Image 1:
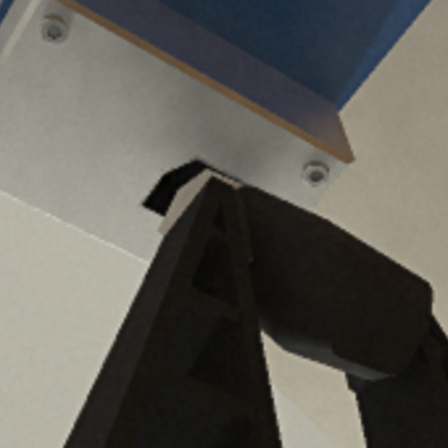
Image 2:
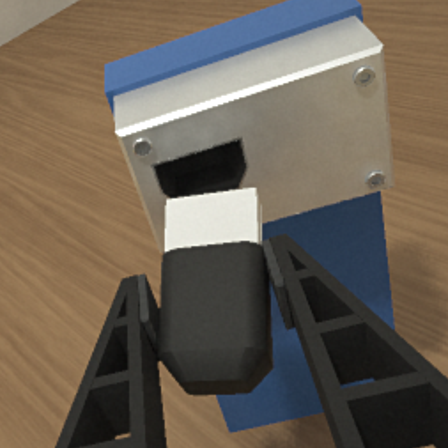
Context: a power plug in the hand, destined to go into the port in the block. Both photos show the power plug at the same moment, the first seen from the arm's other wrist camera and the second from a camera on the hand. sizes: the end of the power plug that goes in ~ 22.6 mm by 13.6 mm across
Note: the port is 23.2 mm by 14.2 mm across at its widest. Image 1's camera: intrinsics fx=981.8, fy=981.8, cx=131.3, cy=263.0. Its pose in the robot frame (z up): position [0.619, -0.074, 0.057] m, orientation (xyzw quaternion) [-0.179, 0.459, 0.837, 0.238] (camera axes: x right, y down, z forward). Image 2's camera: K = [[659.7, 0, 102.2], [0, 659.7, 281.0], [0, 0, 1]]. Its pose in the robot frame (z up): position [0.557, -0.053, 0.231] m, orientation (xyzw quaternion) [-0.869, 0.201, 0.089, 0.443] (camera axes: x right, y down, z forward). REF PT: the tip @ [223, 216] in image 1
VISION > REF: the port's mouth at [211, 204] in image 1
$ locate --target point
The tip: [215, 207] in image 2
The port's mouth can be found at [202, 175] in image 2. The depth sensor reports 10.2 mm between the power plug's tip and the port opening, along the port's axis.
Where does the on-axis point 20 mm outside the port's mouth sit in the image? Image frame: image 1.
[219, 267]

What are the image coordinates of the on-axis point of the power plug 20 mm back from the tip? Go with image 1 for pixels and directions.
[279, 258]

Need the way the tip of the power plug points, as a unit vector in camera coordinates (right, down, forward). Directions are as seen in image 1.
[-0.38, -0.38, 0.84]

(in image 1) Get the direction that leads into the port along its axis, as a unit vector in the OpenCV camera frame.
[-0.01, -0.61, 0.80]

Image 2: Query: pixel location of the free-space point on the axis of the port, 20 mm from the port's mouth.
[212, 216]

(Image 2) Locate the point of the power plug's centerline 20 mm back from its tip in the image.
[215, 276]

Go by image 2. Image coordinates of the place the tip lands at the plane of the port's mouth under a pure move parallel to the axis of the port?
[210, 186]

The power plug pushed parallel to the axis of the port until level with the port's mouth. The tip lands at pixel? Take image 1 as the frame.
[218, 186]

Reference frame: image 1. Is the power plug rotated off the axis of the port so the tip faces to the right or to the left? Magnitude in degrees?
24 degrees left

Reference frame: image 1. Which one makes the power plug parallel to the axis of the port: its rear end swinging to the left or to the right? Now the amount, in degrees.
24 degrees left

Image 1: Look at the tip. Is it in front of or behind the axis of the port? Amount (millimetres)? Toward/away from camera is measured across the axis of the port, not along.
4 mm in front

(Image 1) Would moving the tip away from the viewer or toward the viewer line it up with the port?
Away

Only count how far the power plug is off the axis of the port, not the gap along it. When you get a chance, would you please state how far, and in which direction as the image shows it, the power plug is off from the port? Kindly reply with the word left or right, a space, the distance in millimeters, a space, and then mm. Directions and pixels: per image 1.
right 2 mm

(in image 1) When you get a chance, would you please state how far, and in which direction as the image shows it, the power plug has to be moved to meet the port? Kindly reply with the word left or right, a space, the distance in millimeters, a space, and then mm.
left 2 mm

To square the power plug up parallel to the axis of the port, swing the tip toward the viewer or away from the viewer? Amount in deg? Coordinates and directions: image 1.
9 degrees toward

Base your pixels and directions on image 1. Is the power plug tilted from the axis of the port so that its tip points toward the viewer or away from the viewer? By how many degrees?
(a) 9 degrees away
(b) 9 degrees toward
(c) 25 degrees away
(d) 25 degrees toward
a

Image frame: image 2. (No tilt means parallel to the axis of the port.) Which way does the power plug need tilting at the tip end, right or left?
Left

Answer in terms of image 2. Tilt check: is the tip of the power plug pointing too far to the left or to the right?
right
